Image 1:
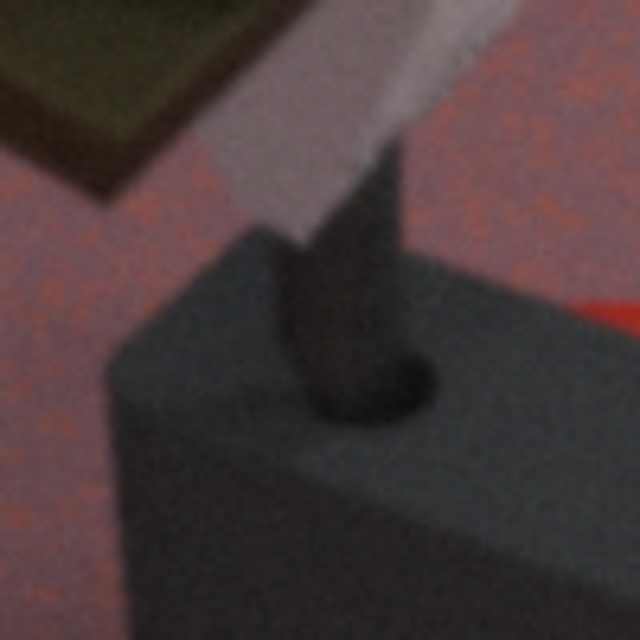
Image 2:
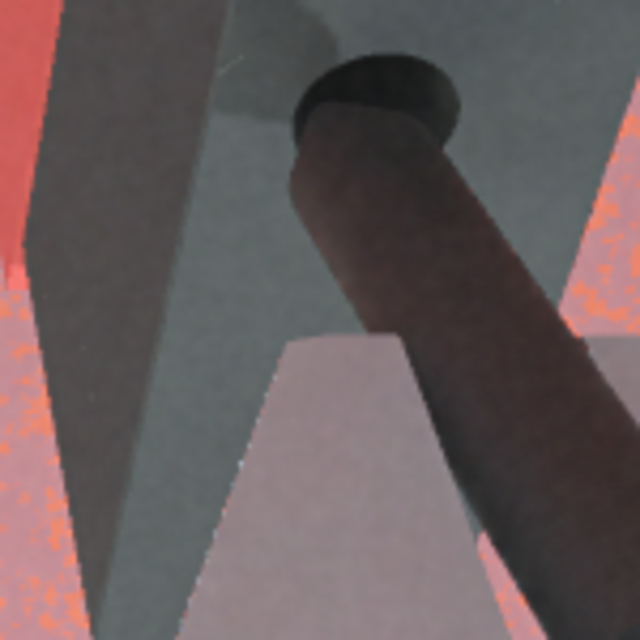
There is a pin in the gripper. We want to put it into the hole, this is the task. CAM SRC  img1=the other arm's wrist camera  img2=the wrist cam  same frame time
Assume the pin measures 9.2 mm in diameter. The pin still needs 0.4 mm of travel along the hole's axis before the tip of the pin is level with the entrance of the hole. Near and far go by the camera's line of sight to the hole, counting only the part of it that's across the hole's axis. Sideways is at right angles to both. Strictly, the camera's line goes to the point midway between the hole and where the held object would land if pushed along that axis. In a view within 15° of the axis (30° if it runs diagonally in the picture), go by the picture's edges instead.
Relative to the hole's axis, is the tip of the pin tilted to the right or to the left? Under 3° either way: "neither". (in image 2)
Left
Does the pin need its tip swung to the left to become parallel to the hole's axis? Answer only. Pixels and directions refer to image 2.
No
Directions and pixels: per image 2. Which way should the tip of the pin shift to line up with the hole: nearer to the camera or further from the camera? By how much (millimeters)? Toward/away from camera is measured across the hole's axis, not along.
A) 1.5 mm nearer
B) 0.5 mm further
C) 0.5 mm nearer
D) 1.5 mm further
D
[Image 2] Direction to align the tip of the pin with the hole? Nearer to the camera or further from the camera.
Further
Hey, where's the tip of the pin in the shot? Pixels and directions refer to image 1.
x=343, y=403
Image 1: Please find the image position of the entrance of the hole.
x=367, y=385
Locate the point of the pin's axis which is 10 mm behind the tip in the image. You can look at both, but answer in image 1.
x=339, y=281
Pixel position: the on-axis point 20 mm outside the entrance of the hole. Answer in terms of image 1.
x=356, y=159
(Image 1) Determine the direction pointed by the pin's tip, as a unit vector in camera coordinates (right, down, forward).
[-0.02, 0.84, 0.54]
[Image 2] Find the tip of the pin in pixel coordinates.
x=328, y=119
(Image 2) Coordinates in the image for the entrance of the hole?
x=375, y=119
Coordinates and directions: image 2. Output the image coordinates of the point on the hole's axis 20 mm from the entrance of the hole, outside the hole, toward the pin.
x=469, y=354
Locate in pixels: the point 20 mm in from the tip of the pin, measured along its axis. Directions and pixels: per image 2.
x=468, y=336
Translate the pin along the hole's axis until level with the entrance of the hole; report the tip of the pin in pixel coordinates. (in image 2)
x=327, y=116
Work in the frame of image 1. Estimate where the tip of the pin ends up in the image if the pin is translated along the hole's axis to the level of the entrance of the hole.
x=343, y=407
